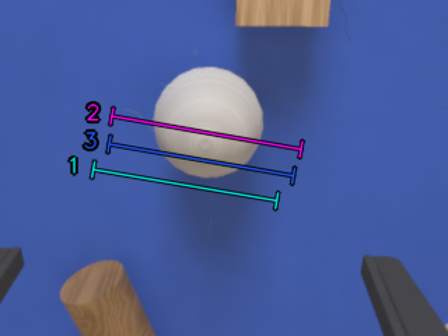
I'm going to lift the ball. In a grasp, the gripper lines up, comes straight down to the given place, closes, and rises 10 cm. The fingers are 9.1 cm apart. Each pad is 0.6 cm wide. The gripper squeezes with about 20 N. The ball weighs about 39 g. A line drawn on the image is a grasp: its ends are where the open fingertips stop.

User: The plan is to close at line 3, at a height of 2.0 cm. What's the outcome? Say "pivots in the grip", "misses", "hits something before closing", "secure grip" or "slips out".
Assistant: slips out
